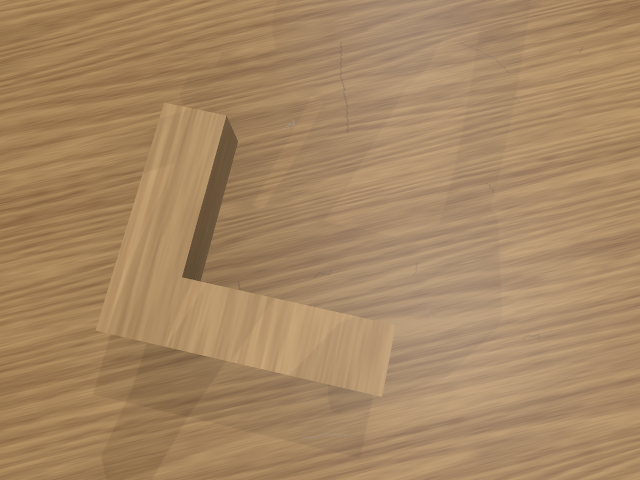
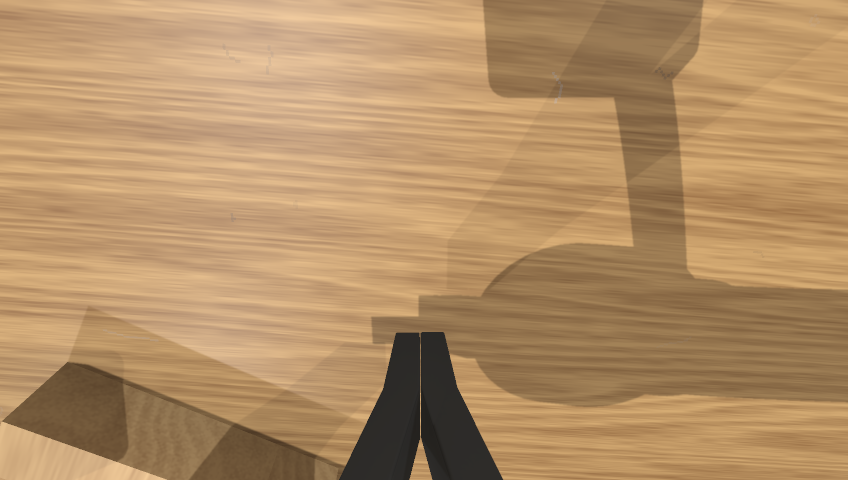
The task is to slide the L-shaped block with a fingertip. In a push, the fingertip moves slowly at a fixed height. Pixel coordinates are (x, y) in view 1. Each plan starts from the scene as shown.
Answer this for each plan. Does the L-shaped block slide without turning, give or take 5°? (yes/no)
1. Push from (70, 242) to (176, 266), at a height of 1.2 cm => yes
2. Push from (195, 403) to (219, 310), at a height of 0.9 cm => yes
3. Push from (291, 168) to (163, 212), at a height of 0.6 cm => no
